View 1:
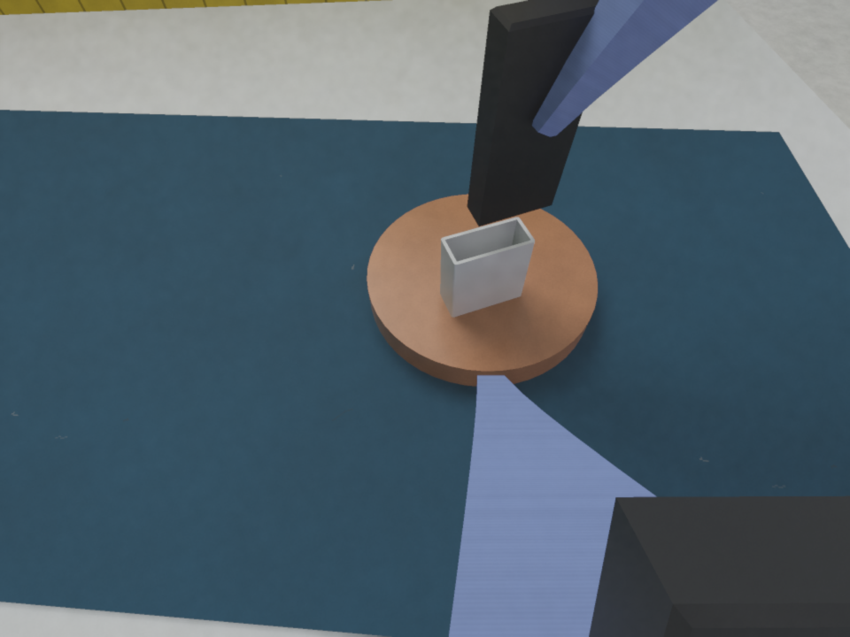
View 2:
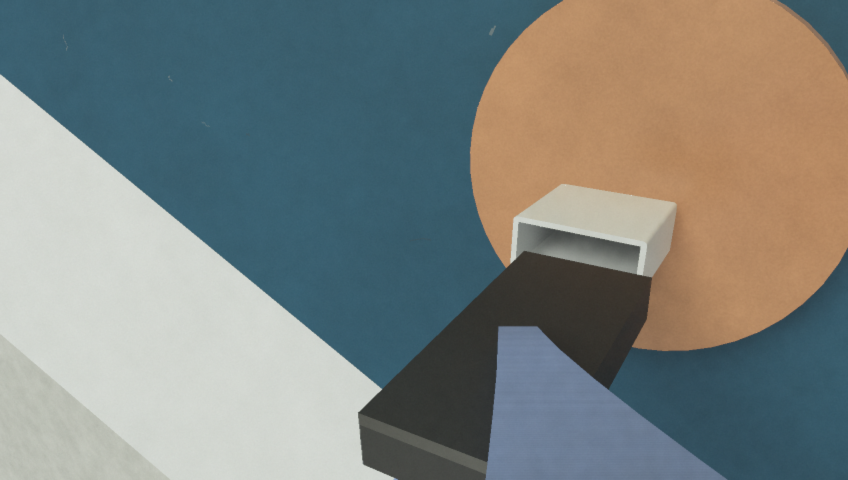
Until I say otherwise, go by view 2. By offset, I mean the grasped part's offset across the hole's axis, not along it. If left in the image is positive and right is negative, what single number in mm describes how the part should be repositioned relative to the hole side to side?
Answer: +7.6 mm

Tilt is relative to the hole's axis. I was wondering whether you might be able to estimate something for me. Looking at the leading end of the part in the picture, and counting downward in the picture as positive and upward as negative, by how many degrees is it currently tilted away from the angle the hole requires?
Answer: -4°

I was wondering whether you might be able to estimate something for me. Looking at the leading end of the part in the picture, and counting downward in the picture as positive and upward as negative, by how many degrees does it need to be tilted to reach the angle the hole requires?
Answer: +4°
